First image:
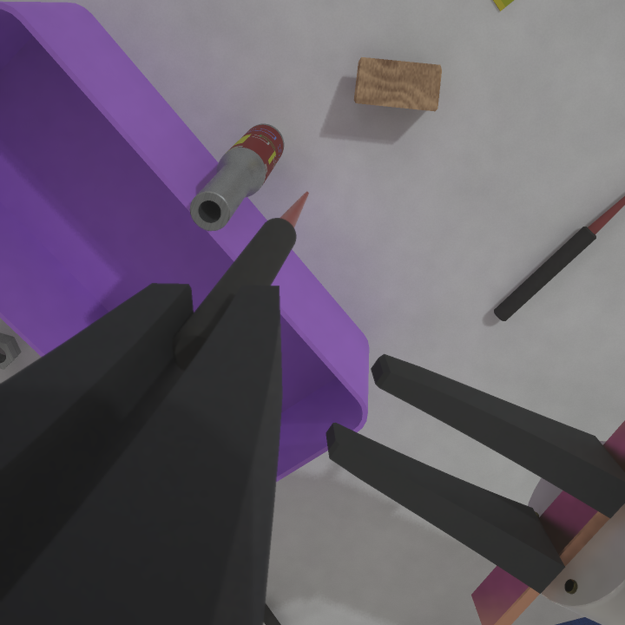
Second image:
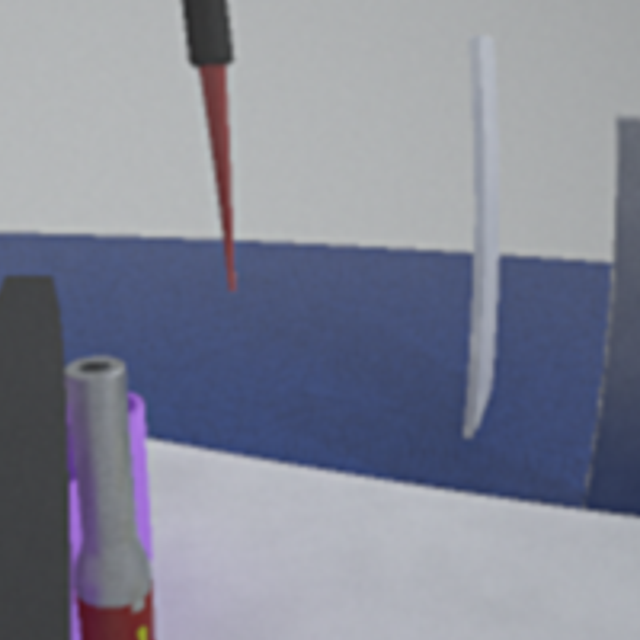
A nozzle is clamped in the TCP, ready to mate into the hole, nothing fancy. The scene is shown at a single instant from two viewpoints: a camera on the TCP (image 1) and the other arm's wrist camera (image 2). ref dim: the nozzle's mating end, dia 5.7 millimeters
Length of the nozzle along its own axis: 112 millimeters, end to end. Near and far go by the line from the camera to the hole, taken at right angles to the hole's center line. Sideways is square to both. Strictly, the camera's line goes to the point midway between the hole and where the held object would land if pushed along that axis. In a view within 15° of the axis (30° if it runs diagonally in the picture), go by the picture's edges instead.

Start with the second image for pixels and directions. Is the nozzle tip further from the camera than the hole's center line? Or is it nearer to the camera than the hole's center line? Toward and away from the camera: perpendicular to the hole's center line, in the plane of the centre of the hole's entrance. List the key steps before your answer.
The second image: tip at [231, 290], hole at [94, 366]
The first image: tip at [307, 193], hole at [209, 211]
Let g be the gap along the axis, d the offset away from the second image's camera, and s the offset to the right in the second image
s ≈ 31.4 mm
In the second image it looks 12.6 mm out along the axis: 0.94 g + 0.34 d - 0.03 s = 12.6
In the first image it looks 19.6 mm across the axis (right is positive): -0.99 d - 0.14 s = 19.6
Solving: g = 23.2 mm, d = -24.2 mm
So: nearer
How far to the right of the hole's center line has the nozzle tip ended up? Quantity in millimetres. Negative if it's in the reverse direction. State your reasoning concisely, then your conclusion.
Tip at [231, 290], hole at [94, 366]
Gap along the axis ≈ 23.0 mm
Pushed straight in, it lands at [235, 396]
Its miss has a component of 138.9 px to the right
Scale that way ≈ 4.43 px/mm
Offset = 138.9 / 4.43 = 31.4 mm
So: 31.4
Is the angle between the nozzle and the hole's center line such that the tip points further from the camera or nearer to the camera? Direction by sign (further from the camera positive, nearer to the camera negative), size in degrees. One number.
-4
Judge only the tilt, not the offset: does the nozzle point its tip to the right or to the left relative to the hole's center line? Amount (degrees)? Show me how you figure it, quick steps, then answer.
Tip at [231, 290]
50 mm back along its center line: [209, 41]
If it were straight, that would be at [213, 40]
The difference has a component of 3.1 px to the left
At about 5.08 px/mm, that's 3.1 / 5.08 = 0.6 mm
Its back end leans asin(0.6 / 50) = 1° that way, so its tip points to the right
So: right, 1°
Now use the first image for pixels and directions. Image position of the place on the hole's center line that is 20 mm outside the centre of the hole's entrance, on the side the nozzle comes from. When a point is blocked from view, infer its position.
[195, 228]
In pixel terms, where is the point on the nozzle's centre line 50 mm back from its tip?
[275, 240]
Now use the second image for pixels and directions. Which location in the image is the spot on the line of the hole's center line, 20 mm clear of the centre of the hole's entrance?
[87, 286]
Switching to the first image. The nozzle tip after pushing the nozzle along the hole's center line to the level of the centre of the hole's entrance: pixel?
[313, 176]
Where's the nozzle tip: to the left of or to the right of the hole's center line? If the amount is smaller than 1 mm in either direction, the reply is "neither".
right
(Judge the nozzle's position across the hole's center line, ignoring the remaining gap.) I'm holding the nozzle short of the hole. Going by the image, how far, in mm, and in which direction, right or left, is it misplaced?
24.2 mm, right
